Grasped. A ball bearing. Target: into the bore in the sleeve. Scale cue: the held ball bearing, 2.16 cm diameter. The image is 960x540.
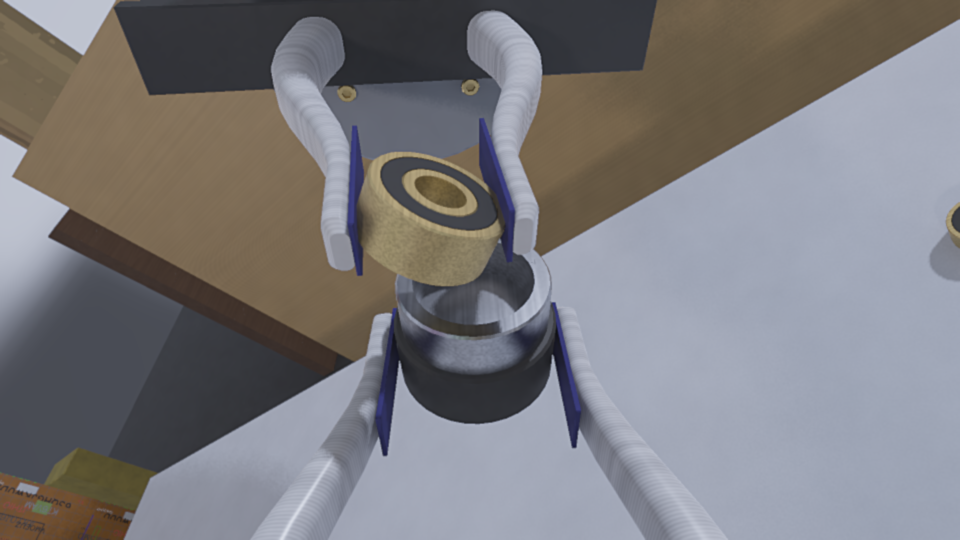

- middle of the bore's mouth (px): (473, 278)
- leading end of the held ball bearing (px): (421, 238)
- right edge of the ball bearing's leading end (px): (484, 256)
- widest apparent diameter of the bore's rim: 123 px
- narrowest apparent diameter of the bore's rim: 84 px
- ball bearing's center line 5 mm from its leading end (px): (432, 212)
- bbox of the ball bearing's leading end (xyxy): [352, 197, 485, 286]
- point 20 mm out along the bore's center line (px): (470, 186)
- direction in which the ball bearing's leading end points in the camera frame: [-0.39, 0.74, 0.55]
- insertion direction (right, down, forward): [0.01, 0.73, 0.69]
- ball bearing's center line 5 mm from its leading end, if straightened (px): (418, 212)
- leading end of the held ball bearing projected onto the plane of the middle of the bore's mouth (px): (429, 305)
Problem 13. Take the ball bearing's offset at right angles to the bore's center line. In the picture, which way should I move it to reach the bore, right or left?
right
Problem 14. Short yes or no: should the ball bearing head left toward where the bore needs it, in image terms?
No
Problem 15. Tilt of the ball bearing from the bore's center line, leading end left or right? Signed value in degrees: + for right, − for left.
-24
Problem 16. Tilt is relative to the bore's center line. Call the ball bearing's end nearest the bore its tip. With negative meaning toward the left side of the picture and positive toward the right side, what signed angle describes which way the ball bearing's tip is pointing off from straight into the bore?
-24°
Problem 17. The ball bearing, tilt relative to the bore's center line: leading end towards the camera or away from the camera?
towards
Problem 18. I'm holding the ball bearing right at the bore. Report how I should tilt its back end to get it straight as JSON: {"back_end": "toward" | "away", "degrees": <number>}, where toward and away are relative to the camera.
{"back_end": "toward", "degrees": 4}
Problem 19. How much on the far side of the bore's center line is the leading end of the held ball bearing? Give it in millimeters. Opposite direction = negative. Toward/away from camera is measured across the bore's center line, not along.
-6
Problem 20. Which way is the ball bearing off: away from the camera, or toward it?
toward
